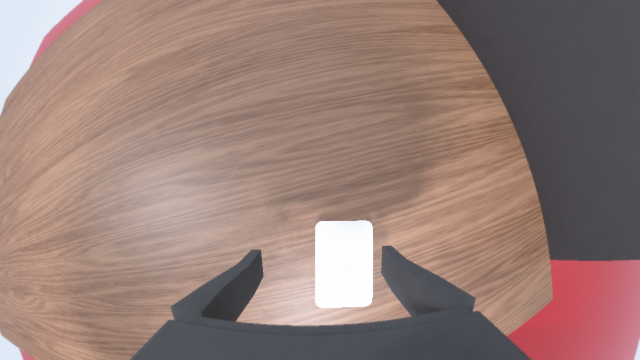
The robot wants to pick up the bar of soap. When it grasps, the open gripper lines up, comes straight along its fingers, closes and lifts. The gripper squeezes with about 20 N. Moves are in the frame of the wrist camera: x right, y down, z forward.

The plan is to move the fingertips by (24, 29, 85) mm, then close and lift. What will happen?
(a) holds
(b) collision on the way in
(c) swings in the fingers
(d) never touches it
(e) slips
a

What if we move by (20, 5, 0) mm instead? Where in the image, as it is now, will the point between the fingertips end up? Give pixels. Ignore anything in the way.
(350, 269)

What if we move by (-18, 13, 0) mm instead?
(297, 279)

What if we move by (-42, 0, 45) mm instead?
(274, 245)

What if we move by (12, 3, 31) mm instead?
(336, 254)

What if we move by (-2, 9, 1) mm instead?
(319, 274)

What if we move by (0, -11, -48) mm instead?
(322, 275)

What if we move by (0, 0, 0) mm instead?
(322, 262)
